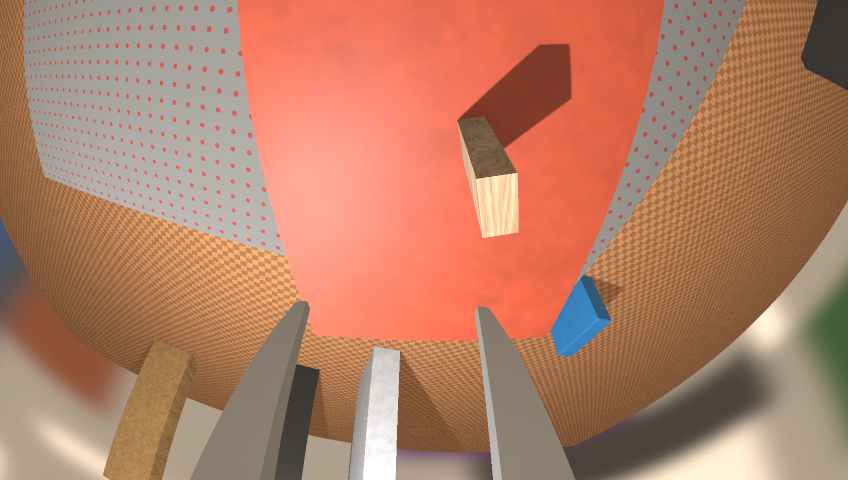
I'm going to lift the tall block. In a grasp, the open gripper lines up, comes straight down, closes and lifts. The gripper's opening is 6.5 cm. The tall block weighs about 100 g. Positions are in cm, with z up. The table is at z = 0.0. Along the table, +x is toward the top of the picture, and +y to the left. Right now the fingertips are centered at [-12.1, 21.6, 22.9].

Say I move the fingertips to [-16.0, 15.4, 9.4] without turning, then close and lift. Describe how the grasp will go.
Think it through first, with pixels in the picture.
Open fingertips: [444, 202] and [523, 205]
Their height above the table: 9.4 cm
Way in: clear.
The fingers overlap it by 3.1 cm from their tips.
Width at the pads: 3.0 cm
Once gripped, the pads press on it about 10° from head-on.
Weight: about 100 g
Center of mass: [484, 167], 1.7 cm horizontally from the middle of where it's gripped
The pads can hold that.
Answer: It's held firmly, and lifts cleanly.
